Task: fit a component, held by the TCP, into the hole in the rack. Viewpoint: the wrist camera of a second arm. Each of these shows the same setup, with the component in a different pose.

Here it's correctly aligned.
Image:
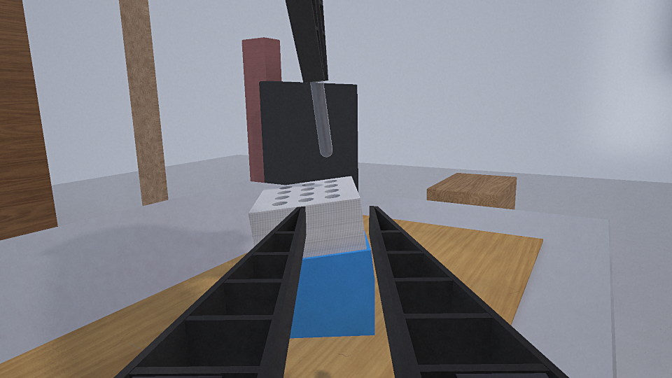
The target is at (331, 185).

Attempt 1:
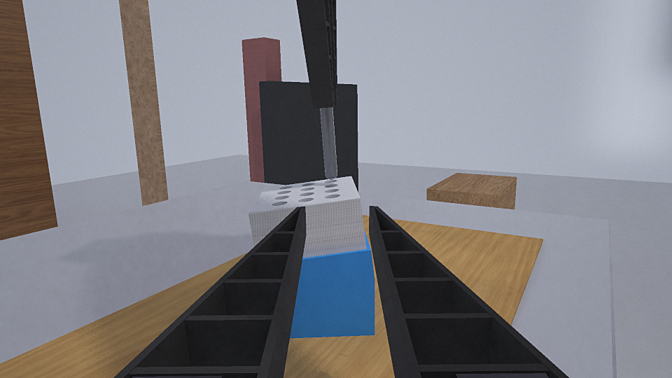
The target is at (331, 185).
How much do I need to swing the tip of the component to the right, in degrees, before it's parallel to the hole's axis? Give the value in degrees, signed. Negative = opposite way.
3.4
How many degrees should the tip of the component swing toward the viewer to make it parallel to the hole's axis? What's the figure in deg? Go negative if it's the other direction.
3.2
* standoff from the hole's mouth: 3.5 mm

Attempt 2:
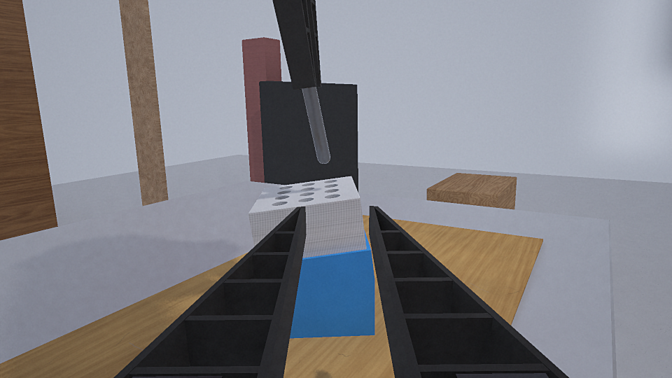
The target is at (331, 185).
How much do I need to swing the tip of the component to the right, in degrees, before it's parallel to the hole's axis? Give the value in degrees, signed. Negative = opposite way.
-3.7
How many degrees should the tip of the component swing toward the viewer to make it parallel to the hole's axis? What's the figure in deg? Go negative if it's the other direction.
13.9
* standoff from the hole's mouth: 17.2 mm

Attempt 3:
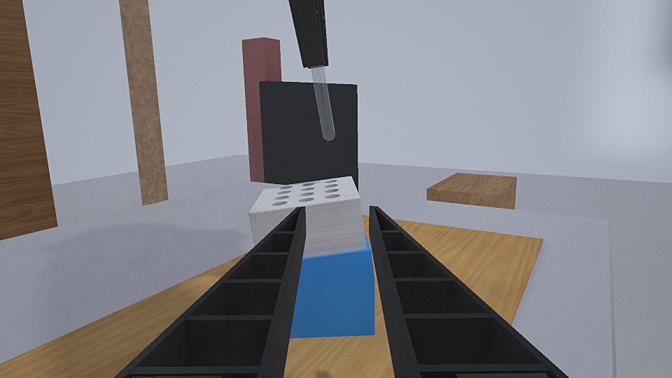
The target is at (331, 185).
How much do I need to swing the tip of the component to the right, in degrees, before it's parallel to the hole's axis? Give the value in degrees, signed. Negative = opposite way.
-2.0
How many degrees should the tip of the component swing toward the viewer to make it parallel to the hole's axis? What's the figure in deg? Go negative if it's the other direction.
8.7
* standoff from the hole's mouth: 29.3 mm

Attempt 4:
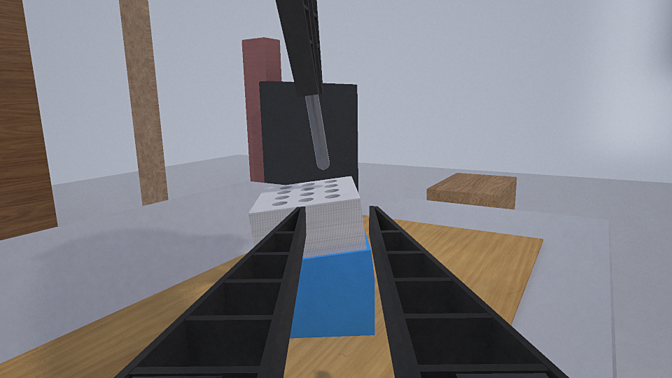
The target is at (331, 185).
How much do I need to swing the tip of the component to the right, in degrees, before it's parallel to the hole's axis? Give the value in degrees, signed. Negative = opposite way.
-1.6
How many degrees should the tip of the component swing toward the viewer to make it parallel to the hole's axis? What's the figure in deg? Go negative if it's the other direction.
5.7
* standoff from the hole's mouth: 11.8 mm

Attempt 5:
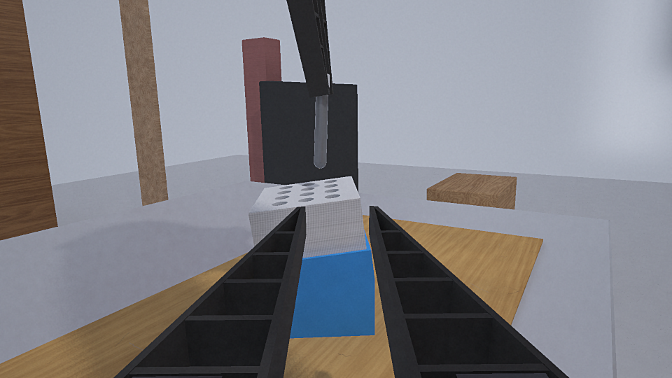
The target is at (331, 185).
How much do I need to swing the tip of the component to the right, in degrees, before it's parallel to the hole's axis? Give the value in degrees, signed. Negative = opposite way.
9.4
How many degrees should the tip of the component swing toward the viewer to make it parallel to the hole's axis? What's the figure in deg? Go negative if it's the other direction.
-13.7
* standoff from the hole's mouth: 12.6 mm

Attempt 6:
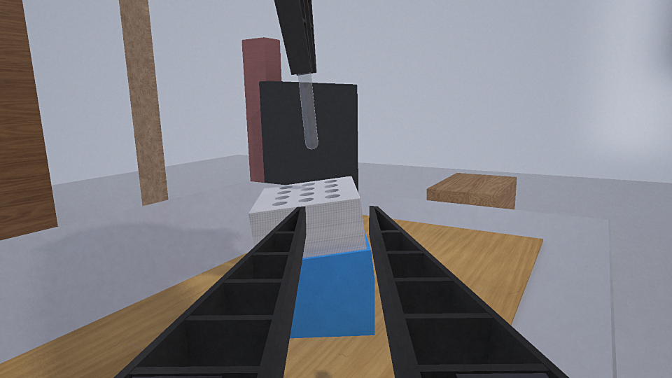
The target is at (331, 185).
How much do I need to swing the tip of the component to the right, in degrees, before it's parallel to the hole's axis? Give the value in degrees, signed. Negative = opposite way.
2.1
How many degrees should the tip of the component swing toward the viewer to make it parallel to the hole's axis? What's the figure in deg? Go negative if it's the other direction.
-6.8
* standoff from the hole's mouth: 26.1 mm

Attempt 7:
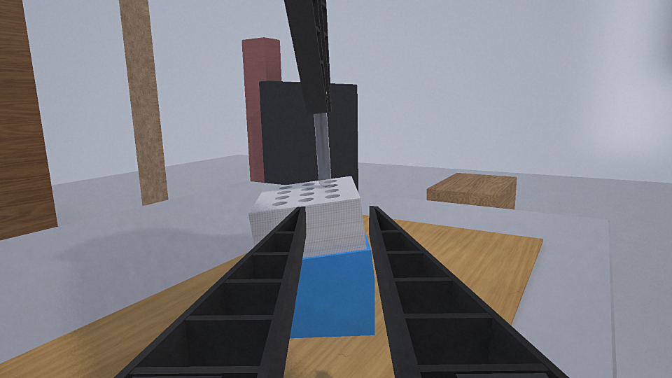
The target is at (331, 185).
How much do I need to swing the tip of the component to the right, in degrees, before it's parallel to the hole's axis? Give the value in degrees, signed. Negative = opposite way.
3.9
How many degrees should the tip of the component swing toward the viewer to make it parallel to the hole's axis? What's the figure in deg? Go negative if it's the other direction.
0.8
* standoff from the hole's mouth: 0.2 mm
